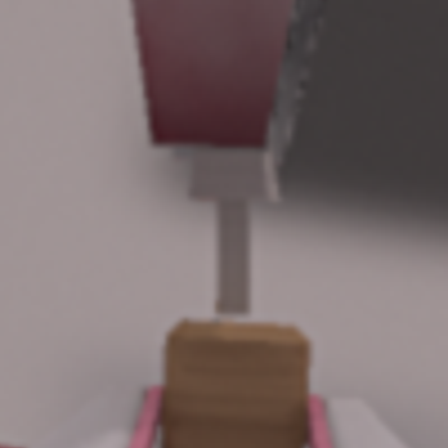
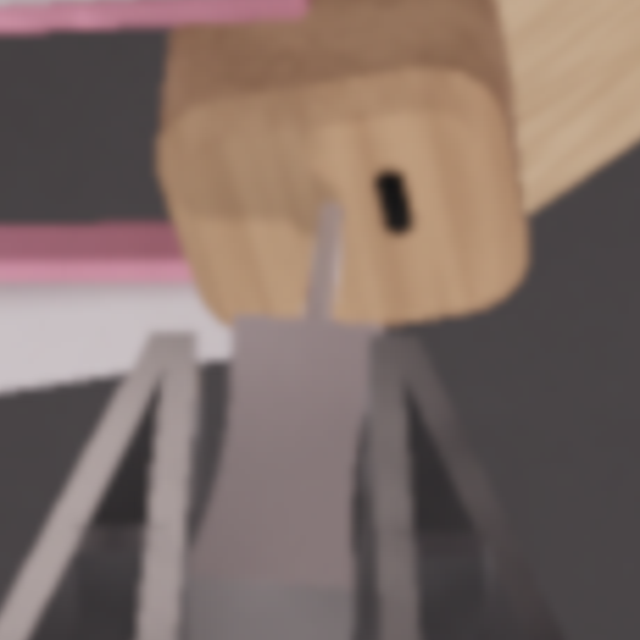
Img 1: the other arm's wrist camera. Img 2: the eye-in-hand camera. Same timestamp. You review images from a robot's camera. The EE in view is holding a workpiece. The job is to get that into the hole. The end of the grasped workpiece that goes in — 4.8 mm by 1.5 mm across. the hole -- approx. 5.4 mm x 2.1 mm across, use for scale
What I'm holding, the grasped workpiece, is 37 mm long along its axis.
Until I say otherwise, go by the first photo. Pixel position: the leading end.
(233, 315)

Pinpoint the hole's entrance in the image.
(227, 322)

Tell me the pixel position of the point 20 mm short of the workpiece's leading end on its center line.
(234, 170)

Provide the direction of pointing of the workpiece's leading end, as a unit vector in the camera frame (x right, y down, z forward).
[-0.01, 1.00, 0.05]

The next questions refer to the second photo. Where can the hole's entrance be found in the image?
(394, 202)

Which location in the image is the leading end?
(331, 231)

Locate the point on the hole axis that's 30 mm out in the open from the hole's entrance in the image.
(399, 547)

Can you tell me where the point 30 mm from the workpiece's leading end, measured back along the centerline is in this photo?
(280, 566)

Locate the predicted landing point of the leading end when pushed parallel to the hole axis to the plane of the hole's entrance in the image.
(331, 221)

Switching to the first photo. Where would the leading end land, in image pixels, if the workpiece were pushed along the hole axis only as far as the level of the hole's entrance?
(232, 323)

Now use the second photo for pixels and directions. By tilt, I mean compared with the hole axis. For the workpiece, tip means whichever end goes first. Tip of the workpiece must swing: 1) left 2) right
1

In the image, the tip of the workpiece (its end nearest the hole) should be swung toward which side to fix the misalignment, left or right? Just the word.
left

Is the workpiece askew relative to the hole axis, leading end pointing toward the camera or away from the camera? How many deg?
Away, 2 degrees

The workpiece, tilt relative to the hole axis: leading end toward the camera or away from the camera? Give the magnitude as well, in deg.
Away, 2 degrees

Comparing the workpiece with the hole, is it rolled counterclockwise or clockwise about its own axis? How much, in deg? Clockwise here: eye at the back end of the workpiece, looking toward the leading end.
Clockwise, 13 degrees

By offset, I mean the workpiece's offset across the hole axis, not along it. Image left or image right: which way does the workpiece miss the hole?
Image left

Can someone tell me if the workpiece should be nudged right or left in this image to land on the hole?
It should be nudged right.

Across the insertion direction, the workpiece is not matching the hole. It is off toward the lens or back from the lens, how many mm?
Back from the lens, 1.4 mm.

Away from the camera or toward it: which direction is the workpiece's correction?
Toward the camera.

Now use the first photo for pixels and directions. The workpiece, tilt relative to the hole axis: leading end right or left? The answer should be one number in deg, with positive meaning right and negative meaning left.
2

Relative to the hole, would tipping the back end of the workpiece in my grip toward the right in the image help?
Yes
